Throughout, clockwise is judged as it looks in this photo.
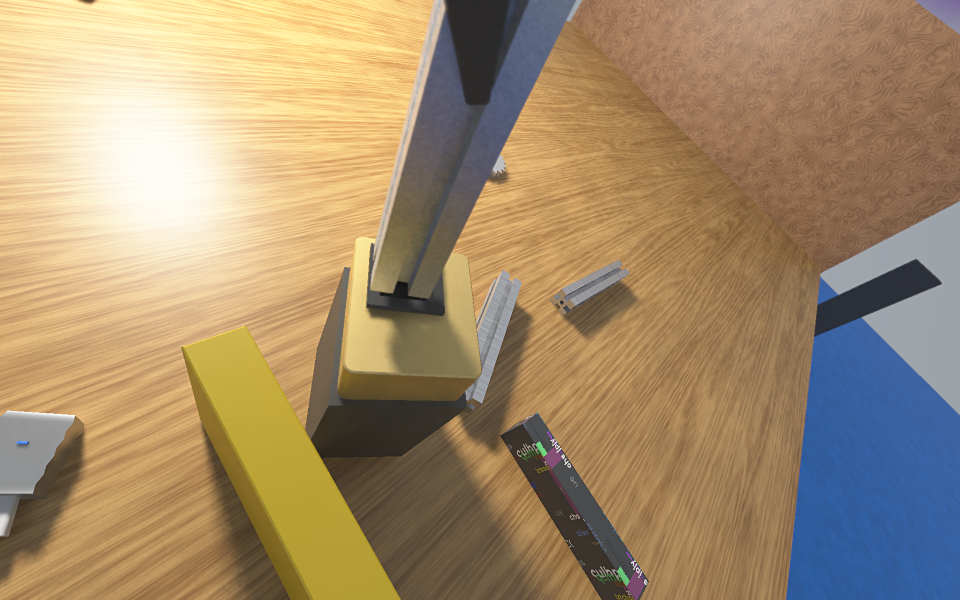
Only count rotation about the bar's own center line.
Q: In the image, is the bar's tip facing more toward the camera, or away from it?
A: away

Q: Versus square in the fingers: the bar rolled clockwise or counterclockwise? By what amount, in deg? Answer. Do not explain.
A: 5 deg counterclockwise
